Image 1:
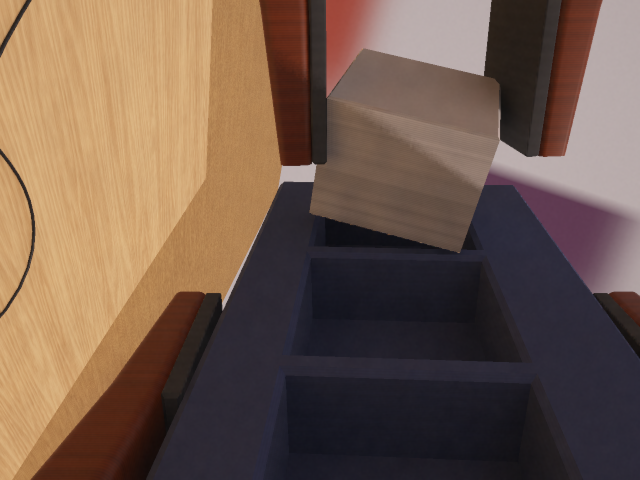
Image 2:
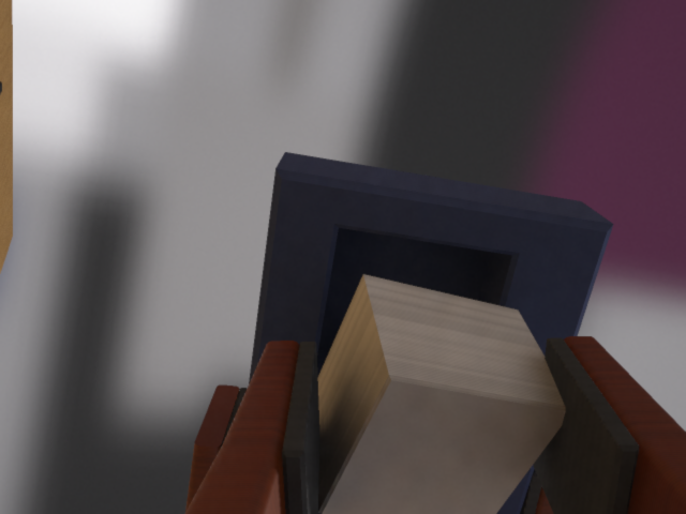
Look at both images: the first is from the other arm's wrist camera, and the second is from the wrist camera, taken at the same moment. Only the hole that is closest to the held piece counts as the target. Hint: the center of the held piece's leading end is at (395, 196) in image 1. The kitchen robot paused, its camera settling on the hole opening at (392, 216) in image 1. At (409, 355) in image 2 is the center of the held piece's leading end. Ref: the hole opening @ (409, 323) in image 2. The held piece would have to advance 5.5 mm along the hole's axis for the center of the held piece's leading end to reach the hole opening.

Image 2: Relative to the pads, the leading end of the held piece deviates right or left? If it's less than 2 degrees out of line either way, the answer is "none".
left

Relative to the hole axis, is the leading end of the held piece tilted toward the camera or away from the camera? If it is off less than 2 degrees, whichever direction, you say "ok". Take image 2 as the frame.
toward

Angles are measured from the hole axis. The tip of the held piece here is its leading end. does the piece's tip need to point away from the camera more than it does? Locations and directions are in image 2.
yes

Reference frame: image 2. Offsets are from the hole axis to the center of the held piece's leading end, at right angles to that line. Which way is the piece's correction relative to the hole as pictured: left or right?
Right

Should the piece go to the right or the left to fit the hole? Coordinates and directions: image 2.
It should go to the right.

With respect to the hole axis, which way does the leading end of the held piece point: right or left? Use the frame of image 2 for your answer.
left

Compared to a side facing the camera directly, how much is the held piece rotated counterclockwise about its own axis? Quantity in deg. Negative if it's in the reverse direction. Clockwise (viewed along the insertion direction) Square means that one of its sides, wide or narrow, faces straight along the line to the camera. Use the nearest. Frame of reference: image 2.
-35.8

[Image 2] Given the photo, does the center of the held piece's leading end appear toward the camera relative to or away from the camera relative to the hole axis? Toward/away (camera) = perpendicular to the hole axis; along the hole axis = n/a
away

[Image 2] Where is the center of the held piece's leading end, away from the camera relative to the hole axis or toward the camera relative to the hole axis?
away

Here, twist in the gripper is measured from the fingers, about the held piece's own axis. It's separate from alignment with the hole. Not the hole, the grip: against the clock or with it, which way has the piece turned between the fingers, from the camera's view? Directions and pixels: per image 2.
with

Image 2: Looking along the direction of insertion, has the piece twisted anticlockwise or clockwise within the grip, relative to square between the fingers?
clockwise

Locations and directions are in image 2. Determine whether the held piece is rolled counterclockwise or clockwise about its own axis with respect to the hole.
clockwise

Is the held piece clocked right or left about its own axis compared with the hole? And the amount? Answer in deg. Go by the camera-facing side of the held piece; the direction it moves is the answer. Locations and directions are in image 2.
9.8 degrees right
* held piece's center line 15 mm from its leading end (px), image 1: (412, 128)
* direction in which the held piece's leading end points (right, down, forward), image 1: [-0.15, 0.79, 0.59]
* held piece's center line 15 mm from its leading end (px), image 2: (430, 421)
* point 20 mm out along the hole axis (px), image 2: (421, 381)
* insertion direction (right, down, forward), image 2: [-0.01, -0.34, 0.94]
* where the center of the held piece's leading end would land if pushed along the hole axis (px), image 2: (407, 340)
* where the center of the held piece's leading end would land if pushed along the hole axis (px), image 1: (393, 222)

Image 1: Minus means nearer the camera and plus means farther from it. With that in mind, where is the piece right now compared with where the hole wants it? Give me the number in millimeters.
-3.4 mm

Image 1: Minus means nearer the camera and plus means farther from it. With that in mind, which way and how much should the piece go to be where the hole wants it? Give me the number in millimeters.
+3.4 mm
